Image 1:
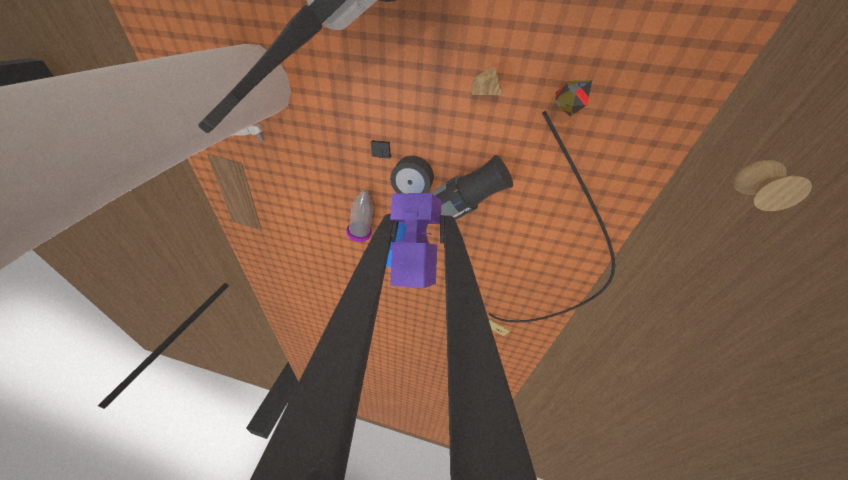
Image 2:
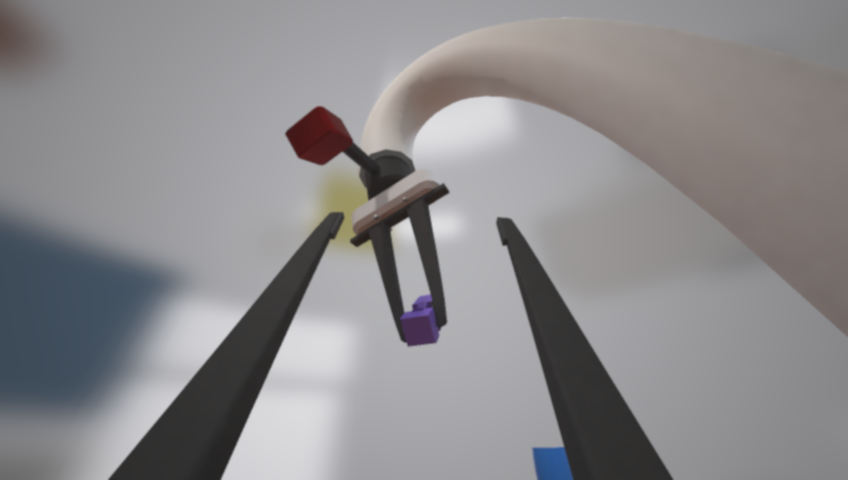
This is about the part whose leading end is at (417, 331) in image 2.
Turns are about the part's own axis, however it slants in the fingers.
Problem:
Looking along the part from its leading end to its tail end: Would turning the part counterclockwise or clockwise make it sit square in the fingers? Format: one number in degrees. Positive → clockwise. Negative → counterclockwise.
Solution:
-15
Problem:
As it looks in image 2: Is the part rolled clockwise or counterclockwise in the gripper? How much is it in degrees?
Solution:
clockwise, 15°
